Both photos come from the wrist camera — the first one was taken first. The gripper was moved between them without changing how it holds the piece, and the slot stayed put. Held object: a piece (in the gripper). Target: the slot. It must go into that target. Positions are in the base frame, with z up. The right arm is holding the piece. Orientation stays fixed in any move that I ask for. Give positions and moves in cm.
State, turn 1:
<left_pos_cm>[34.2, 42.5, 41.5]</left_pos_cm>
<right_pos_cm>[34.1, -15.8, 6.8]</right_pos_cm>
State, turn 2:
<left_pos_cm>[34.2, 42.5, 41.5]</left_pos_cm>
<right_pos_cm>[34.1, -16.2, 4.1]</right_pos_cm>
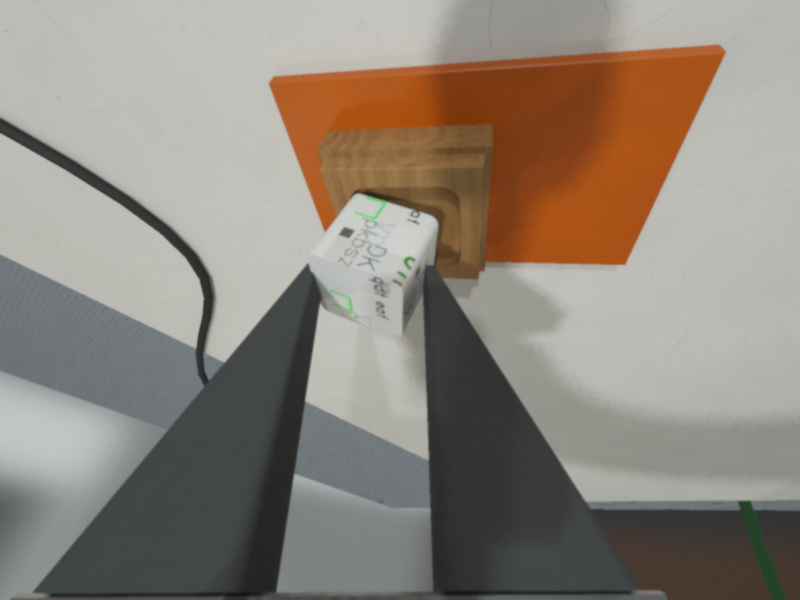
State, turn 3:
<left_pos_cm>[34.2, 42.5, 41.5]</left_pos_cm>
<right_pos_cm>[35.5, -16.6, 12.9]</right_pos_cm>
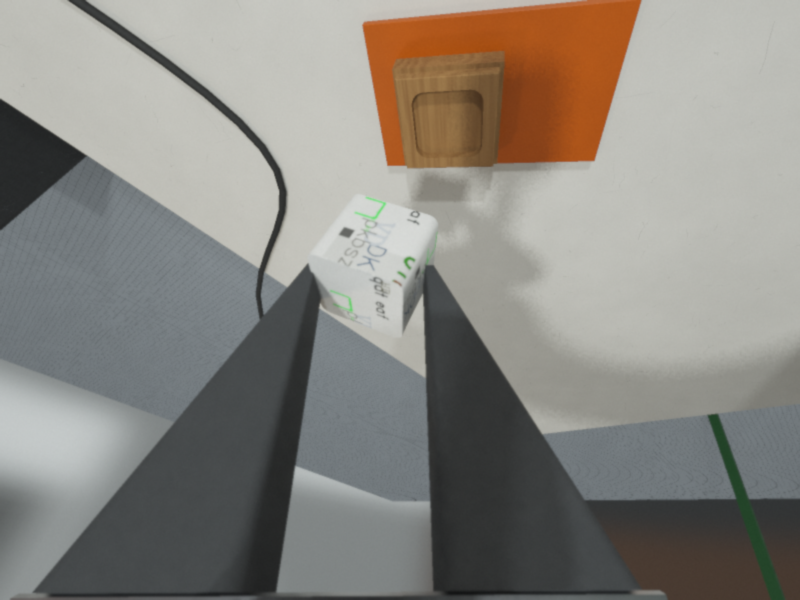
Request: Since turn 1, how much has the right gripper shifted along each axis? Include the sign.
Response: [1.4, -0.8, 6.1]
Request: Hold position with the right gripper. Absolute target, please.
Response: [35.5, -16.6, 12.9]
